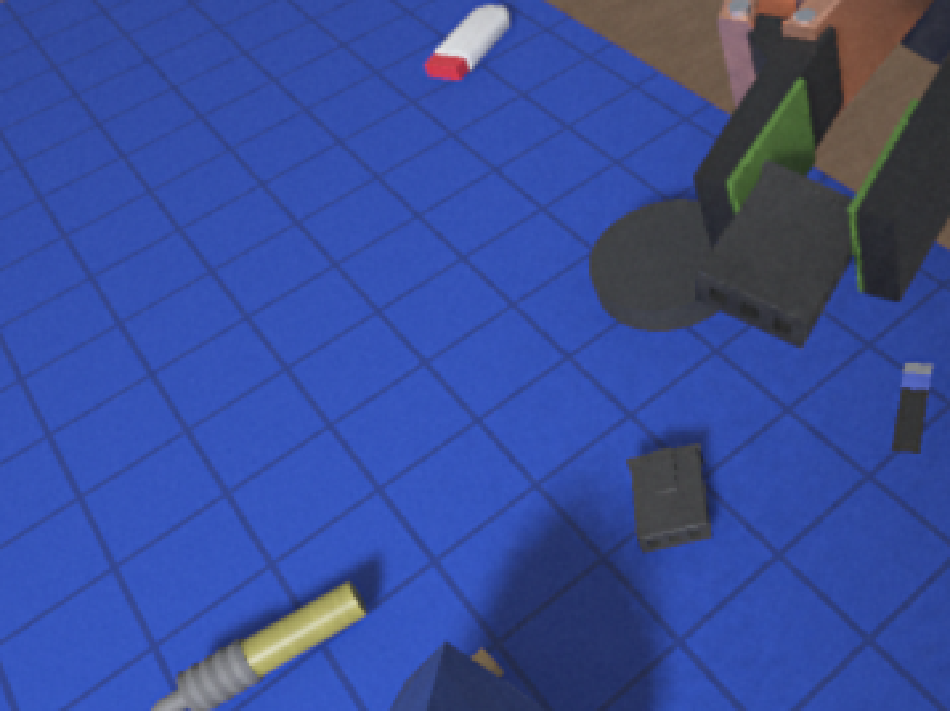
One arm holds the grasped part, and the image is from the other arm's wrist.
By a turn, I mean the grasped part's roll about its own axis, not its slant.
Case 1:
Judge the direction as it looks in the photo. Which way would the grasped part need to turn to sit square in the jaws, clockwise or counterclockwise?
Counterclockwise
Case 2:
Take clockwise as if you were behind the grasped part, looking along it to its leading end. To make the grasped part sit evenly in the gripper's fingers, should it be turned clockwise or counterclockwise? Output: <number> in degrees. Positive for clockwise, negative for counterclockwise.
17
